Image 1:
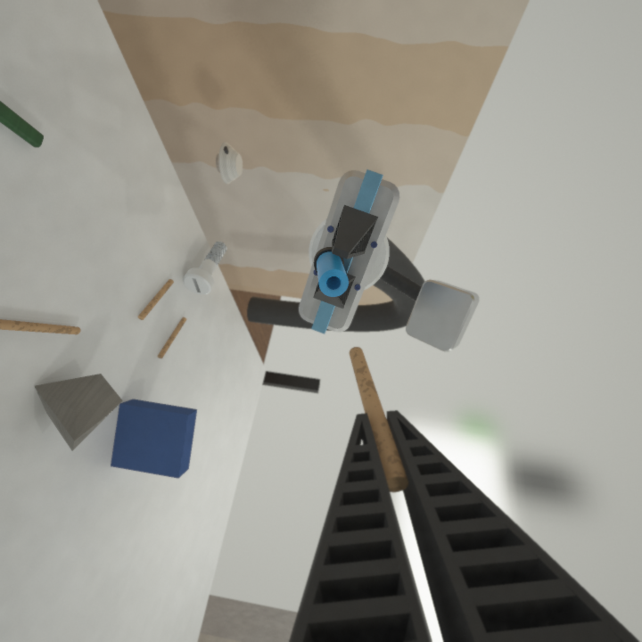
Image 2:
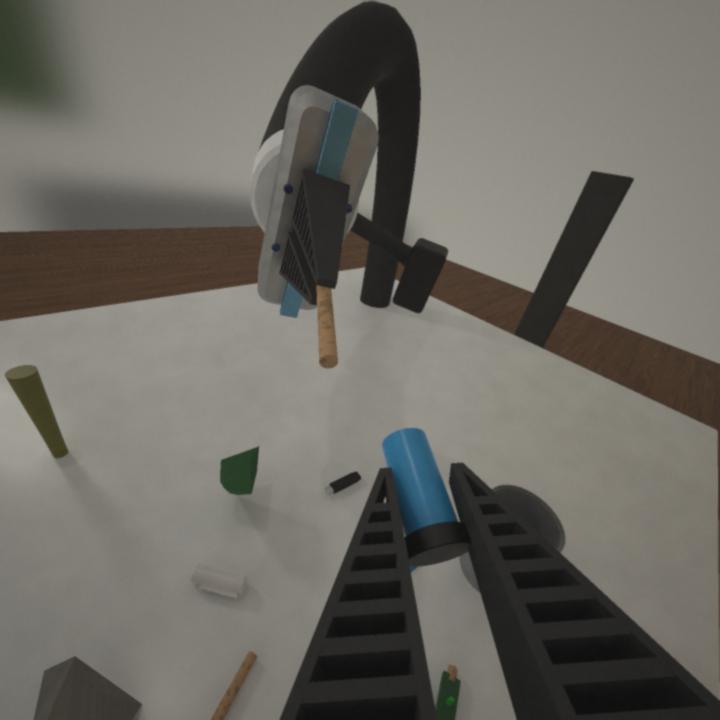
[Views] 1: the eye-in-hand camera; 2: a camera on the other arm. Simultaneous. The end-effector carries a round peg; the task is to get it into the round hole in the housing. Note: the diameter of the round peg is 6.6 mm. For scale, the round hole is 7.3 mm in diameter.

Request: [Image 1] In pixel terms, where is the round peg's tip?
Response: (355, 352)
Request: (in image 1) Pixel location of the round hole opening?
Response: (333, 283)
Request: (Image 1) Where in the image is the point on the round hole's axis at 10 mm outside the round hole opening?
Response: (335, 291)
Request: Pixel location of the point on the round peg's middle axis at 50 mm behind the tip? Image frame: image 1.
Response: (381, 435)
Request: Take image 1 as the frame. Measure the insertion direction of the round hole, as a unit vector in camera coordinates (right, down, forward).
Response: [-0.06, -0.50, 0.86]
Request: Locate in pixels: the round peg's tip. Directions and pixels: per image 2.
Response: (328, 361)
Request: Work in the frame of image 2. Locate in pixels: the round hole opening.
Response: (403, 440)
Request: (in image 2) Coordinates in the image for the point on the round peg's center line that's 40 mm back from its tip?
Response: (324, 297)
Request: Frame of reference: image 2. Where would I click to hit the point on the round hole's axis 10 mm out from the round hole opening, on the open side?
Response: (396, 416)
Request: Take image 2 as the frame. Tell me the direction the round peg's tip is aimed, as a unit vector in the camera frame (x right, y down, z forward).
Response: [0.11, 0.69, -0.72]
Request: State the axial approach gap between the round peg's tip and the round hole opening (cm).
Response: 2.60 cm
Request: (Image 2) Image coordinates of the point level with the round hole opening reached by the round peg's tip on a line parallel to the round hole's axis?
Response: (338, 424)
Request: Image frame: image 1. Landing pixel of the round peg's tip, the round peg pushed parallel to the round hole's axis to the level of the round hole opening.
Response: (348, 324)
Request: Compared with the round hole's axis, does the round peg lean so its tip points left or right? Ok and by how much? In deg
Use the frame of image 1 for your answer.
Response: Left, 1 deg
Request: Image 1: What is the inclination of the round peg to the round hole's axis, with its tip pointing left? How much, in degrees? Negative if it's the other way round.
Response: +1
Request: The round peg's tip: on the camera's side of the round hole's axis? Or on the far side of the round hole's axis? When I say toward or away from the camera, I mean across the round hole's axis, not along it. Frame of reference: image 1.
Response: Far side
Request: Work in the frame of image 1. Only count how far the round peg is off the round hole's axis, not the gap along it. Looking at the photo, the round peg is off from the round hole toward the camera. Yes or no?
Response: No
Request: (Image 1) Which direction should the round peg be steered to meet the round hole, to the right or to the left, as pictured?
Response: It should be steered to the left.
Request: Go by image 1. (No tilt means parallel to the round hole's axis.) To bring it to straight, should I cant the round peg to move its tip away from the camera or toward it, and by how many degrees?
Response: Tip toward the camera, 4°
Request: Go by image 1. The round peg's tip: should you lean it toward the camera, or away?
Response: toward
